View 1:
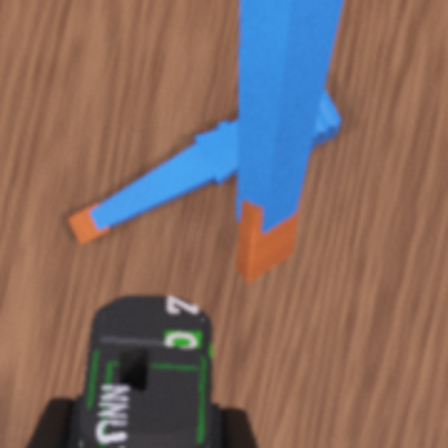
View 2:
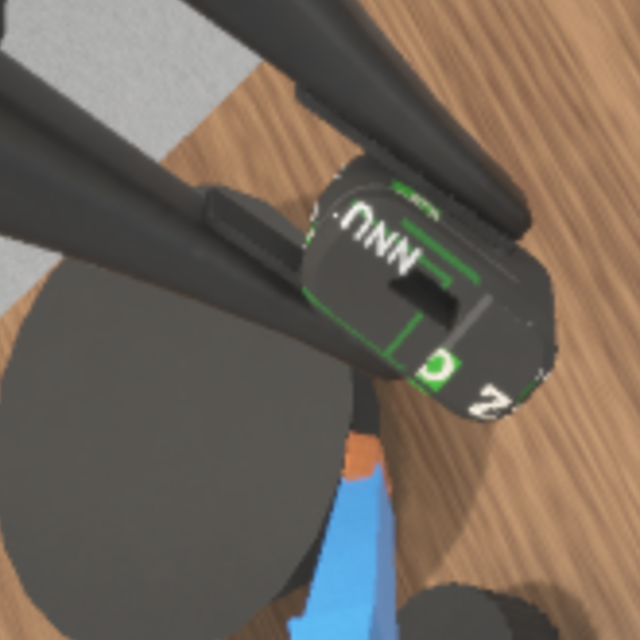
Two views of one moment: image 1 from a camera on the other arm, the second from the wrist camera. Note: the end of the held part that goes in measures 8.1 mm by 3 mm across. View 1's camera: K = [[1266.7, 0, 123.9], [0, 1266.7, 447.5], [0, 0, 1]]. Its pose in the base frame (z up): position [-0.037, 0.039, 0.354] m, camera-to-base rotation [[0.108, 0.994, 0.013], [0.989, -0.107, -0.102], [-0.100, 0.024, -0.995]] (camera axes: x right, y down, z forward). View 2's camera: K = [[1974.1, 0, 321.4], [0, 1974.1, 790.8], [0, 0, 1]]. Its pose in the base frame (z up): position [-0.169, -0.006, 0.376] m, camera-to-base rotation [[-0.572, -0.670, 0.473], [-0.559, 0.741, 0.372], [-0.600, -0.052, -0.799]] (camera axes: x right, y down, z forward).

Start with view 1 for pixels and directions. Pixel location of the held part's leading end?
[260, 263]
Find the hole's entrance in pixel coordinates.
[133, 366]
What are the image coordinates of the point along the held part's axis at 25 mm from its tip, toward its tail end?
[287, 47]
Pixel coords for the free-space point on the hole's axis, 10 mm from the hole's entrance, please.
[136, 295]
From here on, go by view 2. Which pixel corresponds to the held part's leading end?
[371, 464]
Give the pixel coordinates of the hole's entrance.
[429, 298]
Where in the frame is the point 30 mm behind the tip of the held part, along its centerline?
[356, 616]
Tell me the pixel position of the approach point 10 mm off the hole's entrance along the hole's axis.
[427, 337]
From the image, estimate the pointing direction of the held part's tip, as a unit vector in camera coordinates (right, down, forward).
[0.07, -0.59, 0.80]
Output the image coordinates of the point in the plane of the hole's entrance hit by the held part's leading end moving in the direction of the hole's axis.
[376, 410]
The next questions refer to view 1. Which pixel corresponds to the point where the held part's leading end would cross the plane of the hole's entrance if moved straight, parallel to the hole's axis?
[250, 354]
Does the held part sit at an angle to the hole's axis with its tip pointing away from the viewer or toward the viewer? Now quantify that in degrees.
0°
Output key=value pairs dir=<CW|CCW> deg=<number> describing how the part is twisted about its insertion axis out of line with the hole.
dir=CW deg=39
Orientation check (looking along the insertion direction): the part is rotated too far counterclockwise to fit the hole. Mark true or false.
False
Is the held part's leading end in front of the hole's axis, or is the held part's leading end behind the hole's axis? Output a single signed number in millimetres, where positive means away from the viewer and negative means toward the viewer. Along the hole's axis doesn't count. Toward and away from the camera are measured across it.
4.0
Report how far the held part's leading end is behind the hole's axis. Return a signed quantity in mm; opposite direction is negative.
4.0
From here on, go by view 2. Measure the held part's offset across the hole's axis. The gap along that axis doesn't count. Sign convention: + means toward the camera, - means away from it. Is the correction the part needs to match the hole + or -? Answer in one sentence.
The correction is +.
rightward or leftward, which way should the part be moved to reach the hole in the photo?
rightward
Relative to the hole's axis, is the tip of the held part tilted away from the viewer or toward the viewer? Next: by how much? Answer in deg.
0°
